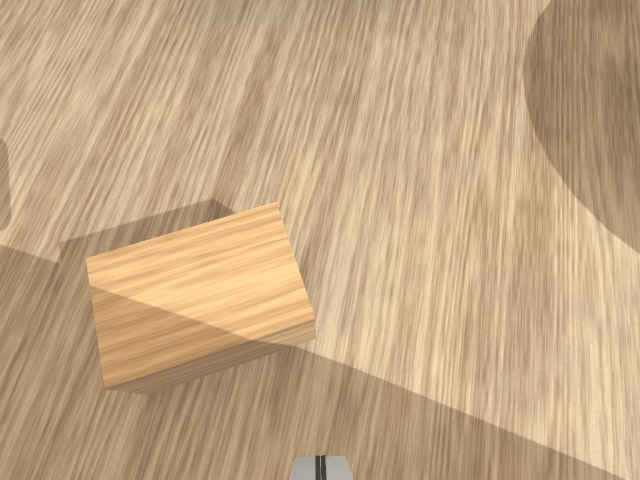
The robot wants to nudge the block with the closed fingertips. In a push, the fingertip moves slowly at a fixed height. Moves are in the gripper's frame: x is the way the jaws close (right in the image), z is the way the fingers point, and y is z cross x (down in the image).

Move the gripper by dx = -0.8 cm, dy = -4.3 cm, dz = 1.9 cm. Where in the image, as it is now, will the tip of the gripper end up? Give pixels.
[289, 295]

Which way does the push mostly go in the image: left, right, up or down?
up

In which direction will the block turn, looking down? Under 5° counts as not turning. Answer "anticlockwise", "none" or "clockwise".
anticlockwise
